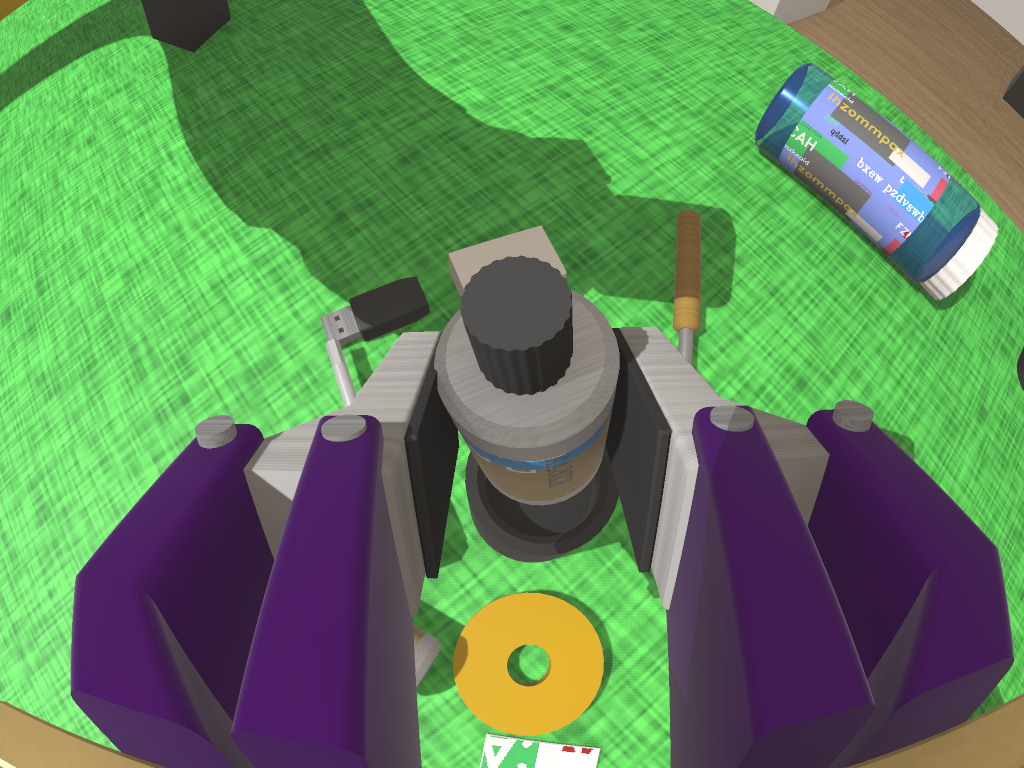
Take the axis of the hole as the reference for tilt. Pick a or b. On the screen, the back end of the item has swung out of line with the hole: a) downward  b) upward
b
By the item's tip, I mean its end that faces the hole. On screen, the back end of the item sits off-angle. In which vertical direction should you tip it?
Down
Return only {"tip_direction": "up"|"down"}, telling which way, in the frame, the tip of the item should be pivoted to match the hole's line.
{"tip_direction": "up"}
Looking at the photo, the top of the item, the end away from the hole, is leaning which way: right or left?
left
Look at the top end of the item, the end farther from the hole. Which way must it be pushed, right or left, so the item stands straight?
Right
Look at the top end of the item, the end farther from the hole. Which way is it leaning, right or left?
Left
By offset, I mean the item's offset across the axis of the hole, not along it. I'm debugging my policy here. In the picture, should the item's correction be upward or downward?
Upward
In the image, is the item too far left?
Yes
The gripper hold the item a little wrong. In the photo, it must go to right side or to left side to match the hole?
Right side
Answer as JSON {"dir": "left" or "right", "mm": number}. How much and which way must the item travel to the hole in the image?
{"dir": "right", "mm": 4.4}
